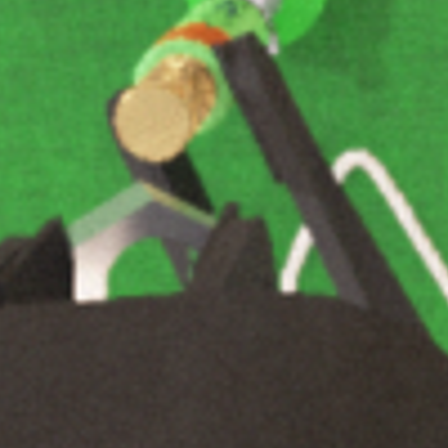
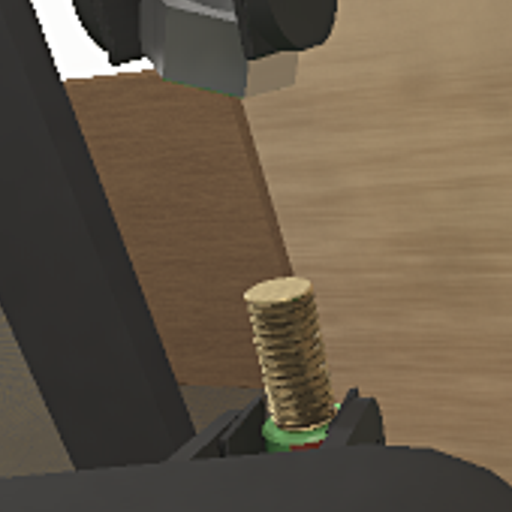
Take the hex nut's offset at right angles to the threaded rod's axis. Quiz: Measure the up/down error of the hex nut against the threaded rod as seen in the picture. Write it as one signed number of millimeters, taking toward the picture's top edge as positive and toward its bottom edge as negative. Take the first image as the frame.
-8.0 mm

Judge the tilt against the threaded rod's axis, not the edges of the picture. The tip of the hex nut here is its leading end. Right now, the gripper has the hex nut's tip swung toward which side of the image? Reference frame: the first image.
Left

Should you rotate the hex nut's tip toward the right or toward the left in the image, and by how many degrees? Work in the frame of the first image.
Toward the right, 21°

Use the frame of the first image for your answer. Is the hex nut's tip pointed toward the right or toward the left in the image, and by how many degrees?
Toward the left, 21°

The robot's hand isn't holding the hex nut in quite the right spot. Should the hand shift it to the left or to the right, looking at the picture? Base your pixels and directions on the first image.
It should shift it to the left.

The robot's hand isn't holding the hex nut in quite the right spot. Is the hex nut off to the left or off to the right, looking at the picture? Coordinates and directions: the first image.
It's off to the right.

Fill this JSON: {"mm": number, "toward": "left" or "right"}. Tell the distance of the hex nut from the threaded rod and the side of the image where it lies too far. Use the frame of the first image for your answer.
{"mm": 4.6, "toward": "right"}
